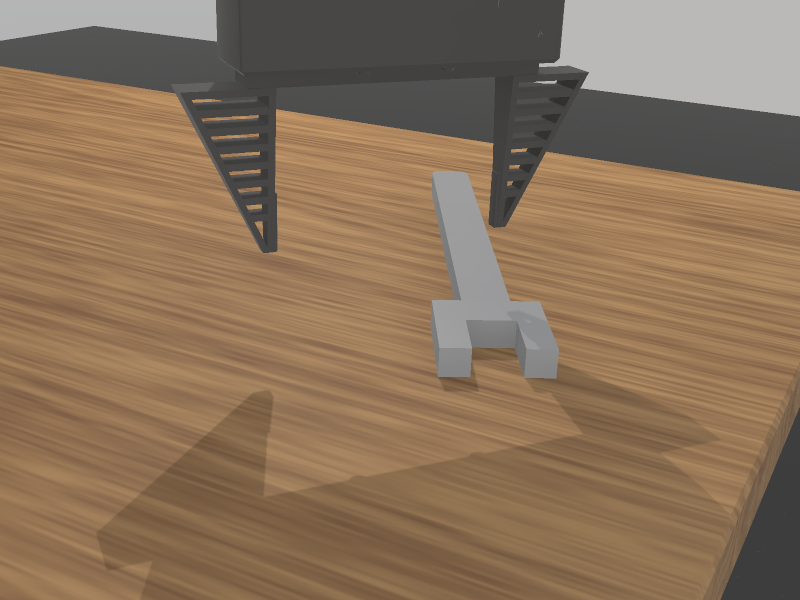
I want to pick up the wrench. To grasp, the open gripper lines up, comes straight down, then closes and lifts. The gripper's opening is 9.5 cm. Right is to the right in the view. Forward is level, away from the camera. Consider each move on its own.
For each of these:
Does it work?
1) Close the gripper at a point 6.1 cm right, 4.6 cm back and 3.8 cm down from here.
No
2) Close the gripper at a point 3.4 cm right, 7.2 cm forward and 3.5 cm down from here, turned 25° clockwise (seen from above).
Yes
